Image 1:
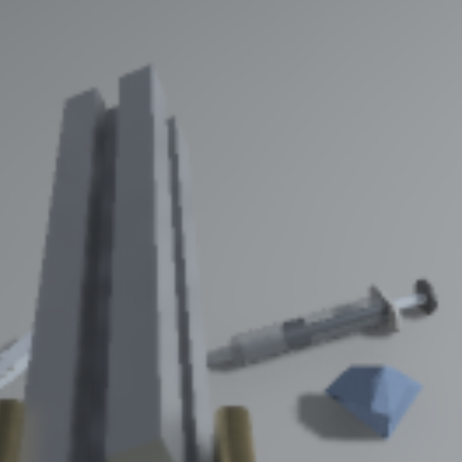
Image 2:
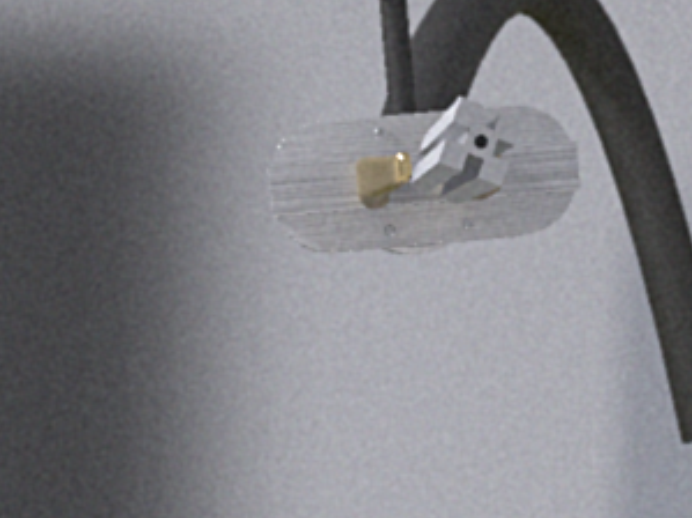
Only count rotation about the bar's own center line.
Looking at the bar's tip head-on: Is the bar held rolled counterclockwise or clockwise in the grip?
clockwise

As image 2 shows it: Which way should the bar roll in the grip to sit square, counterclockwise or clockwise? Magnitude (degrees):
25.1° counterclockwise

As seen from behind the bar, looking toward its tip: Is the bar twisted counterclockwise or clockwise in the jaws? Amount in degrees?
25.1° counterclockwise

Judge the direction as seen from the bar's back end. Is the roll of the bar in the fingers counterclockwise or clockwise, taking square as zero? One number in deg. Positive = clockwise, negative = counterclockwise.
-25.1
